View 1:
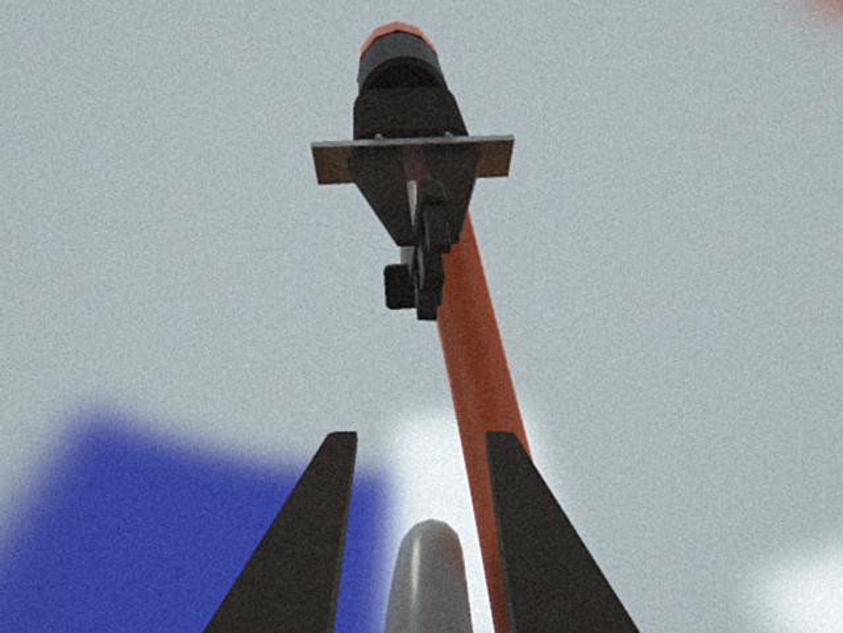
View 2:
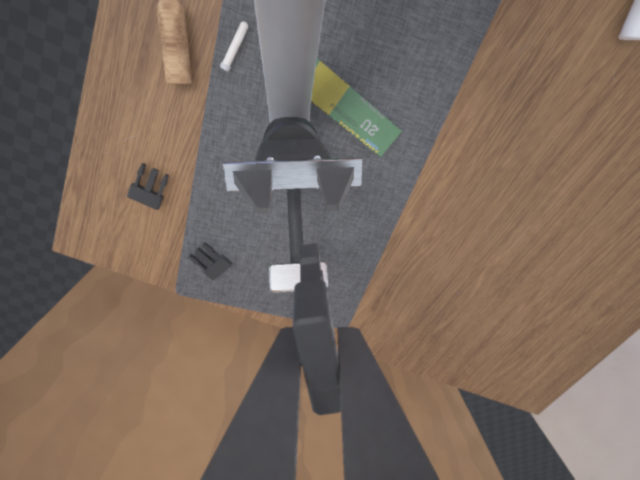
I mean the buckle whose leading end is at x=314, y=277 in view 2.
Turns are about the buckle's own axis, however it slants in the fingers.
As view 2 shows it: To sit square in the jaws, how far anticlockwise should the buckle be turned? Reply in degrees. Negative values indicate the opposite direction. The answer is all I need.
-8
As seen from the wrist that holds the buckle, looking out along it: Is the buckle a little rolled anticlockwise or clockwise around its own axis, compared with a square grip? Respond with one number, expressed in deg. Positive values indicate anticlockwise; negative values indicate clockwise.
8
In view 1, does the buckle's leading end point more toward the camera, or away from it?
Toward
